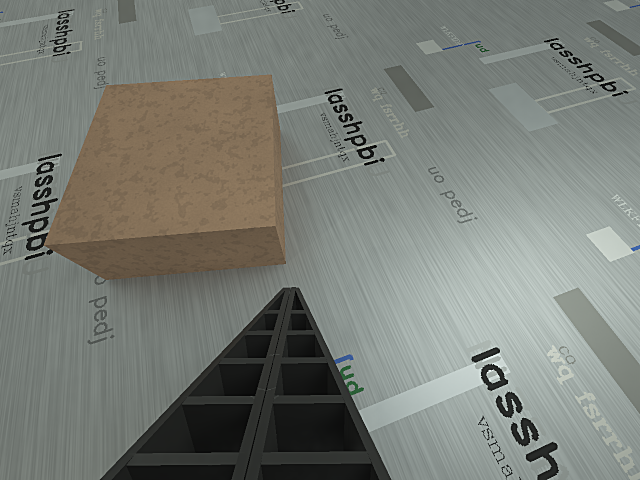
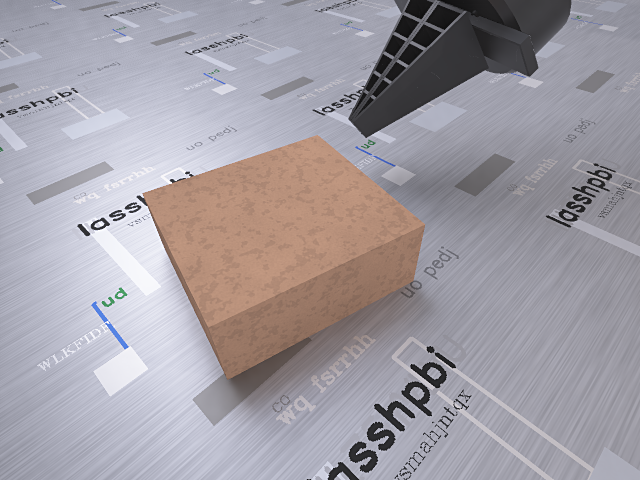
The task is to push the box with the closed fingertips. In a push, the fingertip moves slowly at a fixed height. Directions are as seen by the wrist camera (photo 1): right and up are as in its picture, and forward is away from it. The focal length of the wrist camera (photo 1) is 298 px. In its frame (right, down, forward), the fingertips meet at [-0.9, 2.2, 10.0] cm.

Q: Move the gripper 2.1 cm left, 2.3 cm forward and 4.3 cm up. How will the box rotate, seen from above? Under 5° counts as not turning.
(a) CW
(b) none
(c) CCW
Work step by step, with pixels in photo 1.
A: The push goes from [292, 305] to [245, 189].
In photo 1, it goes mostly up.
The center of mass is at [193, 171]. Projected to the push's height, it's at [184, 156].
The push's line passes right of the center of mass.
Pushing up, right of the center of mass, turns it counterclockwise.
Answer: c
